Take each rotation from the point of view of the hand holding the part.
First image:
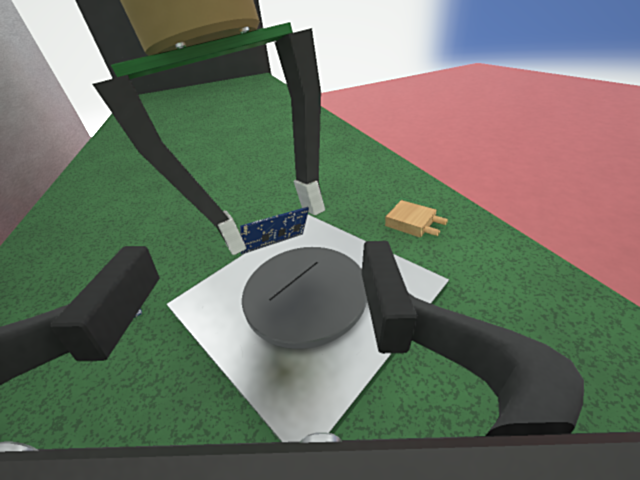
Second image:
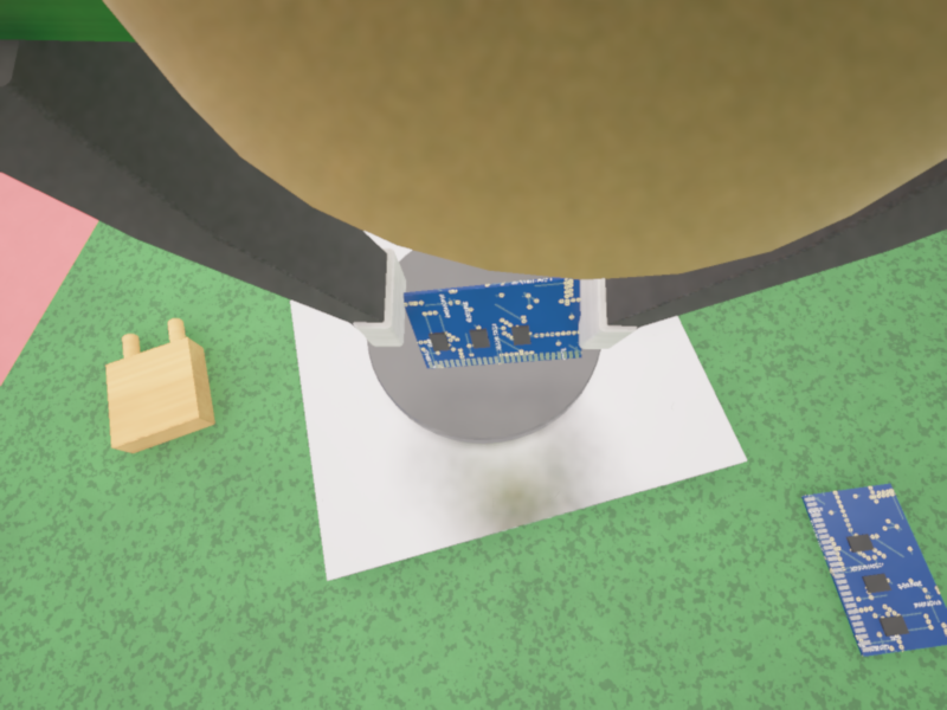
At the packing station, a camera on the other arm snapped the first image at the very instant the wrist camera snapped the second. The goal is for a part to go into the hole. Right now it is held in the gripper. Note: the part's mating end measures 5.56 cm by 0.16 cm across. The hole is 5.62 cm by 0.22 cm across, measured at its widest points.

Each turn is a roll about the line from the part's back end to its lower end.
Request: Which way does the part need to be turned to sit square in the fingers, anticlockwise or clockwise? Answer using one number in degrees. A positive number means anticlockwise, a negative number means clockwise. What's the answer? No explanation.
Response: 3
